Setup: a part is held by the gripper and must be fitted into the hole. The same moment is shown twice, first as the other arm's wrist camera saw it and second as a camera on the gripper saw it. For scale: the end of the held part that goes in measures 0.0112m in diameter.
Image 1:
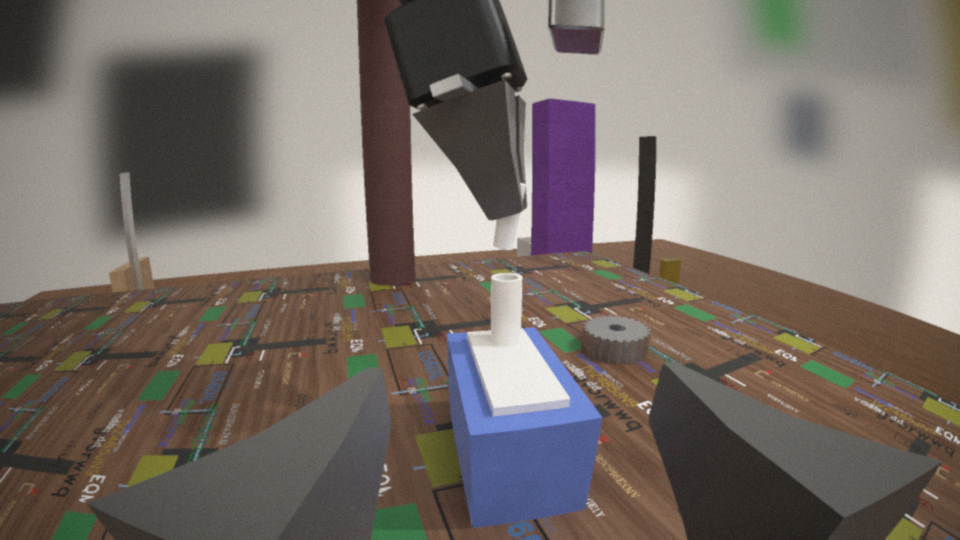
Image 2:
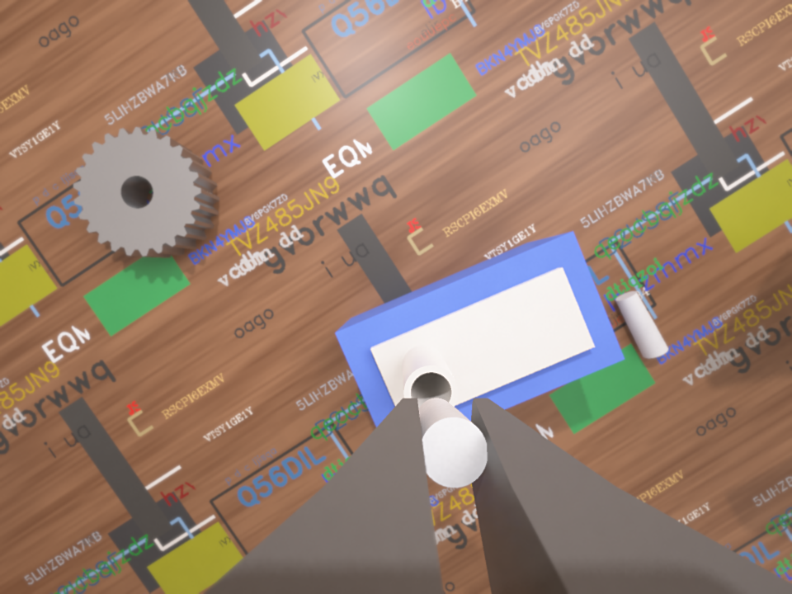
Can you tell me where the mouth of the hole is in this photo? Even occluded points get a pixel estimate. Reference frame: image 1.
(506, 277)
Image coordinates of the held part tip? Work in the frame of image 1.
(502, 247)
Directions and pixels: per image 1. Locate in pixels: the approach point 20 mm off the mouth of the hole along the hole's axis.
(507, 238)
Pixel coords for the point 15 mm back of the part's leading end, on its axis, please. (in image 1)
(507, 218)
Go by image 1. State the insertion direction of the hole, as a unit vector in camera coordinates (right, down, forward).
[0.00, 0.97, 0.25]
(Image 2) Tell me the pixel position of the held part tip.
(436, 418)
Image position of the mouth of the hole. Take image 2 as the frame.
(431, 392)
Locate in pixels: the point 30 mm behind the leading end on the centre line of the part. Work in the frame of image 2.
(451, 448)
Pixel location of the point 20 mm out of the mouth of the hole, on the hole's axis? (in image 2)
(438, 415)
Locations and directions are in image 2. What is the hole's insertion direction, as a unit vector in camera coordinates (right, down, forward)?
[0.00, -0.05, 1.00]
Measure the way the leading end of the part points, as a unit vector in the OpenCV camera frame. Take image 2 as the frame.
[0.01, 0.11, 0.99]
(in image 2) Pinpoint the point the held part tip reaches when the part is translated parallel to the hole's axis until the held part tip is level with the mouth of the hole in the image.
(431, 399)
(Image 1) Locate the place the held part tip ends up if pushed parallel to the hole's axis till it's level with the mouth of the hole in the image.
(502, 277)
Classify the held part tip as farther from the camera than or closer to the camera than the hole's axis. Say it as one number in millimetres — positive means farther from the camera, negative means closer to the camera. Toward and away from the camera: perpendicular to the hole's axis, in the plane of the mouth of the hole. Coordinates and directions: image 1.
0.4
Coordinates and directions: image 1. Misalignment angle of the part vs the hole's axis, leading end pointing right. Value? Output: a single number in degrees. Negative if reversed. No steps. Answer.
-9
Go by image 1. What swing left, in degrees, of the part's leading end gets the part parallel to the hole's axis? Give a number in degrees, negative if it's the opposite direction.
-9
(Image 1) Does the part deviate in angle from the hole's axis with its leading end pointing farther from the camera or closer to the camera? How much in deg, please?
farther, 1°
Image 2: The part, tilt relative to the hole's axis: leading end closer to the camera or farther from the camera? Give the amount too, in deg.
farther, 9°
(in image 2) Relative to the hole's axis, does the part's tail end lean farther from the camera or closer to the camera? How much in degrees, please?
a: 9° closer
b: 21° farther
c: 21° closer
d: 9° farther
a
